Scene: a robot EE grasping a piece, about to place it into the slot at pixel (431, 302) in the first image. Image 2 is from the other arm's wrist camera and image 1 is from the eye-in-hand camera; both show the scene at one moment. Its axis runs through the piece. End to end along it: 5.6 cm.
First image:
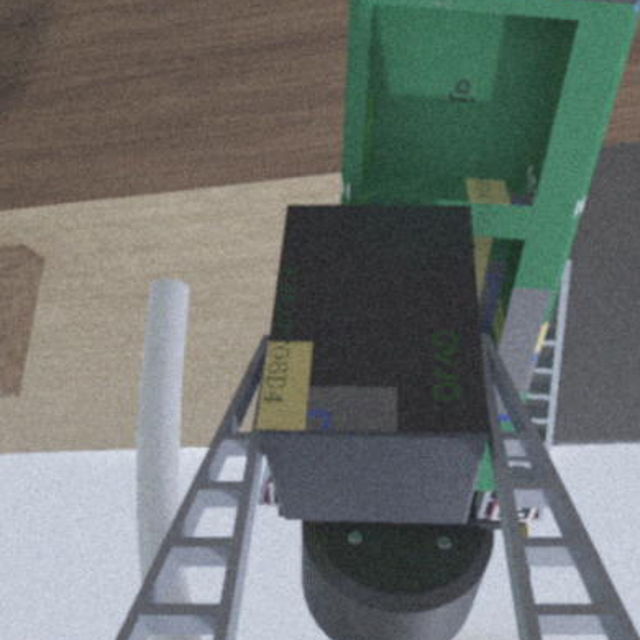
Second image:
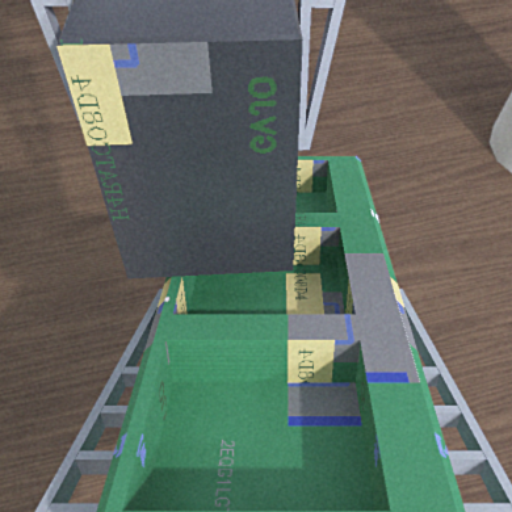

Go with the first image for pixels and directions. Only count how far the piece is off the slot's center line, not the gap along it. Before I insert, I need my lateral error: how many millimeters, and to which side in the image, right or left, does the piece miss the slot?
12.5 mm, left
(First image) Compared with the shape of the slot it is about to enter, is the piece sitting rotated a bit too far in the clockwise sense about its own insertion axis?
No
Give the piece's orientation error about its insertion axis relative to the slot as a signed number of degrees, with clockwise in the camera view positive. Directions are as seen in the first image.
-4°
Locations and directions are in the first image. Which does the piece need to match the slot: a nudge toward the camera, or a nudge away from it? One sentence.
It needs a nudge away from the camera.
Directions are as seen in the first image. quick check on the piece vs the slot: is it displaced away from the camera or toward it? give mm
toward the camera, 15.1 mm
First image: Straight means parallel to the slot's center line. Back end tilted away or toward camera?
away
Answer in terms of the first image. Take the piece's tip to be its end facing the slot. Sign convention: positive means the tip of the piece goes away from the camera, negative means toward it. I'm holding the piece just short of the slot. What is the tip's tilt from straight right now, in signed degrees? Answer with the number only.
-15
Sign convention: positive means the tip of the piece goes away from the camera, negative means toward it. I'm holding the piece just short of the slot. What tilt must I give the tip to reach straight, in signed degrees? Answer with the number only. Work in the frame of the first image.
15
